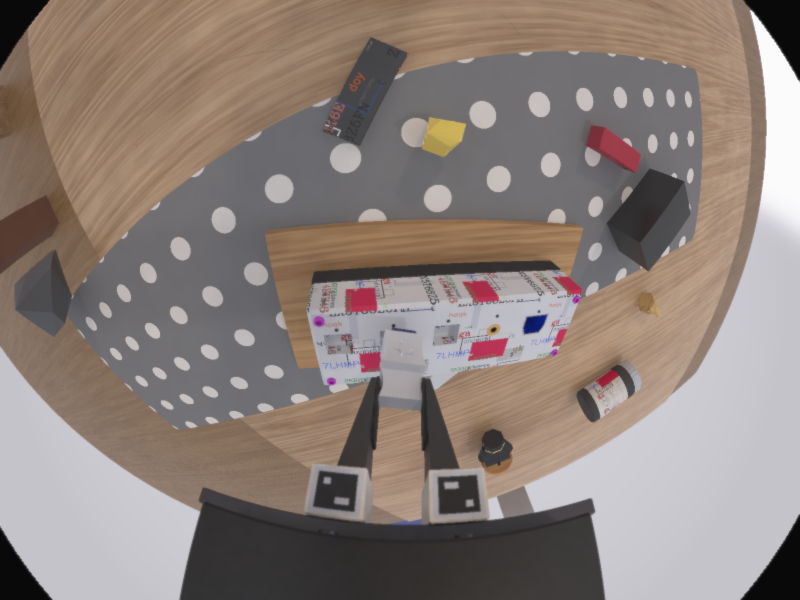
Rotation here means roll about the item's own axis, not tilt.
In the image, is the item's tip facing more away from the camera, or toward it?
Away

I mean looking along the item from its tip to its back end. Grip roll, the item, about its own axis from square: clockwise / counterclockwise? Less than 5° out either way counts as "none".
Counterclockwise
